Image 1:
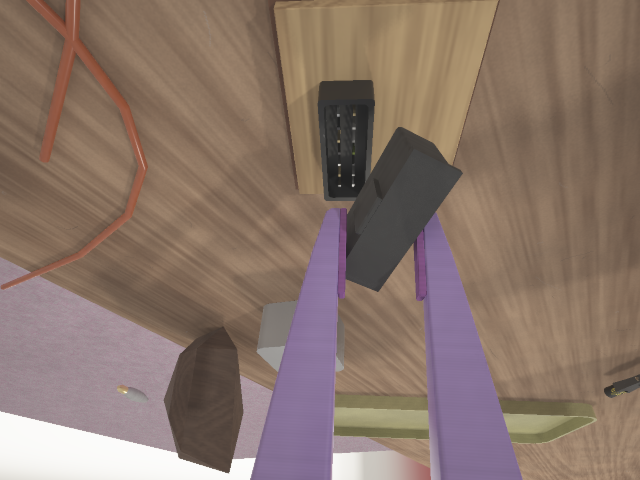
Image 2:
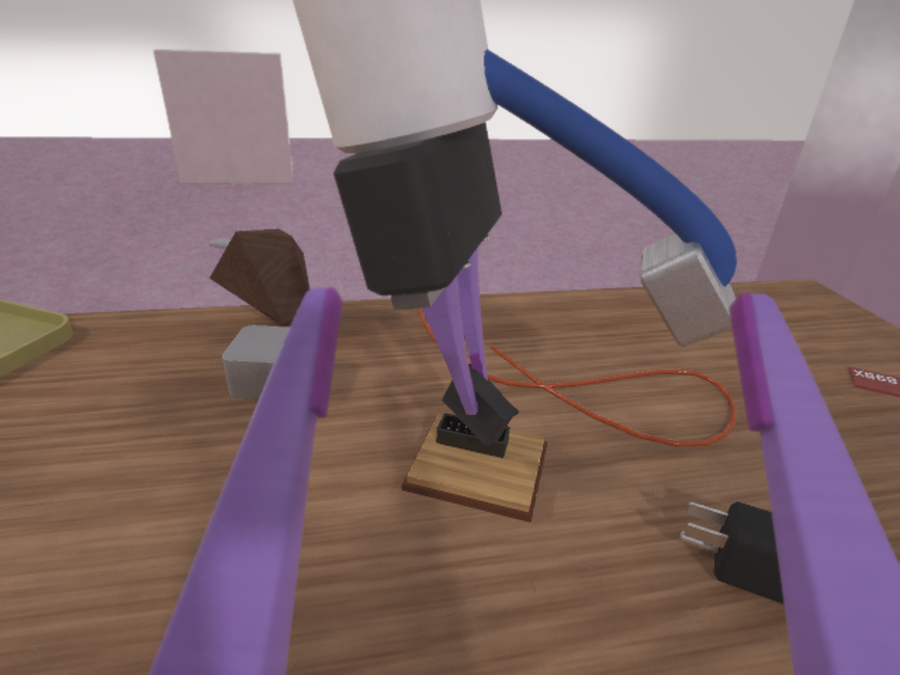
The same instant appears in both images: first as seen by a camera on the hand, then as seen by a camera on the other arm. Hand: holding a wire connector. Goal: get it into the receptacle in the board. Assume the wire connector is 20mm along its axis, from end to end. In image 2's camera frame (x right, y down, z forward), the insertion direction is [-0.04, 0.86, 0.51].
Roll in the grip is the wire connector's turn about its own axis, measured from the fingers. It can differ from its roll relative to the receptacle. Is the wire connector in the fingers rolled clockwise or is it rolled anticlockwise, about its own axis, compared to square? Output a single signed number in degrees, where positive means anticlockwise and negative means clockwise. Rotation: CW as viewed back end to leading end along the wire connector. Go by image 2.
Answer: -27

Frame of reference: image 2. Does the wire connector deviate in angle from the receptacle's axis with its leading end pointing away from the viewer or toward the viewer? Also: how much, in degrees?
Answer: 6° away

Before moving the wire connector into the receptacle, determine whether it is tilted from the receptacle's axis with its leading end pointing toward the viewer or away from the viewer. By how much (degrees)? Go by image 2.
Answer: 6° away

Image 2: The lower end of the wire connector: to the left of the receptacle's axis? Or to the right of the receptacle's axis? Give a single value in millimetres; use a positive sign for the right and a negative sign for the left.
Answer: -2.2

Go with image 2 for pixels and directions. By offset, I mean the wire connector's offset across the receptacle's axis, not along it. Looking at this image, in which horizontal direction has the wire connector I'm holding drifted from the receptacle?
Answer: To the left.

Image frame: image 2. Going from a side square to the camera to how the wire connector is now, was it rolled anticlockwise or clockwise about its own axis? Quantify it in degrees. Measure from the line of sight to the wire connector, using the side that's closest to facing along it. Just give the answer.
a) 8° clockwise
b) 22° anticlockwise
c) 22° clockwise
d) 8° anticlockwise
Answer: c

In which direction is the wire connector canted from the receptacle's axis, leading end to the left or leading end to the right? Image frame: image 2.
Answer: left

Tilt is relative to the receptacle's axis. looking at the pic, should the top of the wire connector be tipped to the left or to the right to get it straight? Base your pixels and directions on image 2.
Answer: left

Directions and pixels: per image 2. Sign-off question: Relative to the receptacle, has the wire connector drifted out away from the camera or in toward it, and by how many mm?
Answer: In toward the camera, 9.7 mm

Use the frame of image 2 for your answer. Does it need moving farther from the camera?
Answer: Yes.

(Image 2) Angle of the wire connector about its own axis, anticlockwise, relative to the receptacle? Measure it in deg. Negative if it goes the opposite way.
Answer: -27

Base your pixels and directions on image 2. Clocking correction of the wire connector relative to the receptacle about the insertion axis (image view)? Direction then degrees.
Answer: CCW 27 deg

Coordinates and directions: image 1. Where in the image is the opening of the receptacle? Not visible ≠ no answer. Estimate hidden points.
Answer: (346, 156)

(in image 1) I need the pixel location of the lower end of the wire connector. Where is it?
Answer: (383, 190)

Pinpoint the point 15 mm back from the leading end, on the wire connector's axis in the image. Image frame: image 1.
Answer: (391, 217)

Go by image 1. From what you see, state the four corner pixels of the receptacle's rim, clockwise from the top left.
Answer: (323, 105), (368, 104), (364, 197), (328, 197)

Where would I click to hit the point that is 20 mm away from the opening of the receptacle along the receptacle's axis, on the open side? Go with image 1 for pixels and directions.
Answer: (346, 207)

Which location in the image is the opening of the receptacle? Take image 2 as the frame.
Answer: (473, 428)

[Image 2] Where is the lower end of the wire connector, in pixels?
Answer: (469, 419)

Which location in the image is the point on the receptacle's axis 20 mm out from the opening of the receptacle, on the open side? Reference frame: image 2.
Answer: (476, 396)

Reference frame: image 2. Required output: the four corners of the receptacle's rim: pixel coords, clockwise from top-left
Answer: (446, 414), (507, 428), (502, 442), (439, 428)

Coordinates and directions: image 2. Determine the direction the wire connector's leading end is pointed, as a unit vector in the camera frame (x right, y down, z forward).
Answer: [-0.35, 0.74, 0.58]

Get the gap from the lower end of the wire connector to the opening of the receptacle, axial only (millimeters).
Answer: 13.5

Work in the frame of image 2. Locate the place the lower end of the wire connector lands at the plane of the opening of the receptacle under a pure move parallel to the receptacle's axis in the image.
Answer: (468, 440)

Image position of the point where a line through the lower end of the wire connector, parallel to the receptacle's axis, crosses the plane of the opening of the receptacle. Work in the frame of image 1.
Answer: (381, 156)
